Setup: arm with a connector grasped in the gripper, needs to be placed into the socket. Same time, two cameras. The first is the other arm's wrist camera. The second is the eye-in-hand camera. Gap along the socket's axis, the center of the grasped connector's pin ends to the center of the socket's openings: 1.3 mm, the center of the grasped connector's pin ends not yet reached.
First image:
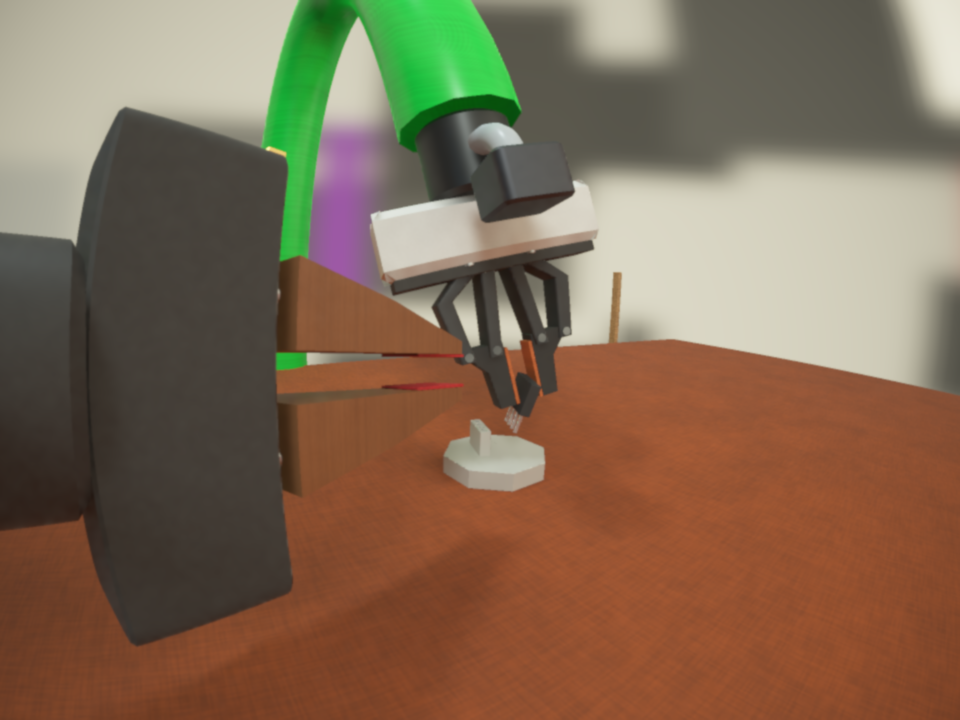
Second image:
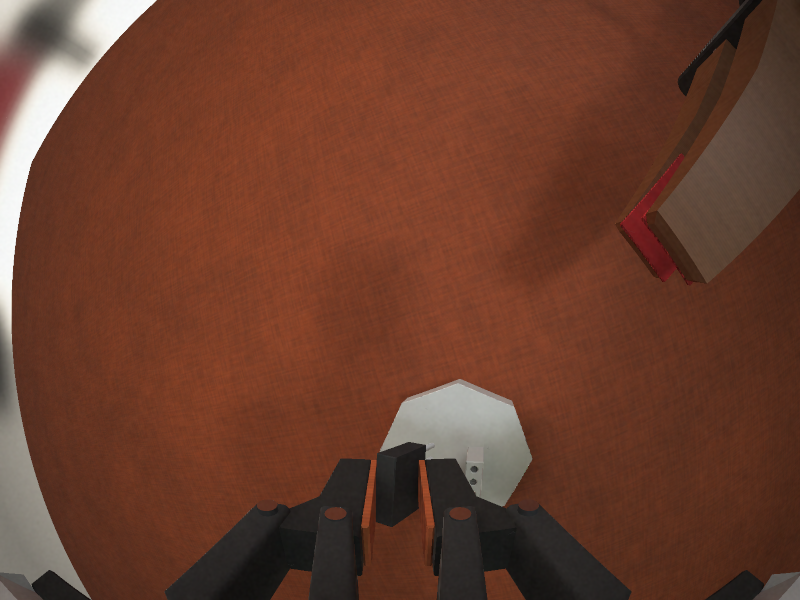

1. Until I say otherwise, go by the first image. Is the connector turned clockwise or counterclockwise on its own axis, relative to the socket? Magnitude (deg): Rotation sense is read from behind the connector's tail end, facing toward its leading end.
0°

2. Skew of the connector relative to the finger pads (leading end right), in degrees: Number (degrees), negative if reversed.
-31

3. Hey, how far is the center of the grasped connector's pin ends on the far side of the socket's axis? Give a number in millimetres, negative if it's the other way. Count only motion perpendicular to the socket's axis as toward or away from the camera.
-3.3

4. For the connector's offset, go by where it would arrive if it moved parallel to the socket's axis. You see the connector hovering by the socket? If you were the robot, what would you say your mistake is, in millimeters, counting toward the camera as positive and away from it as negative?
+3.3 mm

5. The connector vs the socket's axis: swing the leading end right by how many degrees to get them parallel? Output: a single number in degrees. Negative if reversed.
18

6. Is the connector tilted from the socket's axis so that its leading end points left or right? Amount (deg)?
Left, 18°

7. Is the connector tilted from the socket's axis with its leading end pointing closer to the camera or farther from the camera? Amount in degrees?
Farther, 1°

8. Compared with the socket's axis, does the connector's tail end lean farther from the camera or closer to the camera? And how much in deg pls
Closer, 1°
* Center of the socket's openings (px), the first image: (480, 425)
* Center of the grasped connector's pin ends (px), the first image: (510, 426)
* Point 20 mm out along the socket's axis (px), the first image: (481, 391)
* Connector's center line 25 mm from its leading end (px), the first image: (526, 385)
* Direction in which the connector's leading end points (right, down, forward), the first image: [-0.34, 0.92, 0.20]
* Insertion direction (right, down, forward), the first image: [-0.04, 0.98, 0.18]
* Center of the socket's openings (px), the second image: (472, 488)
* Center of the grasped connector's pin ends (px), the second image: (430, 466)
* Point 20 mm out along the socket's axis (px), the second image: (469, 518)
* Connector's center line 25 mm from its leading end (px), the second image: (391, 487)
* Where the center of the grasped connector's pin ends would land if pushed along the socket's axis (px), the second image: (431, 464)
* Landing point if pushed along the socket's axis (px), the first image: (510, 428)
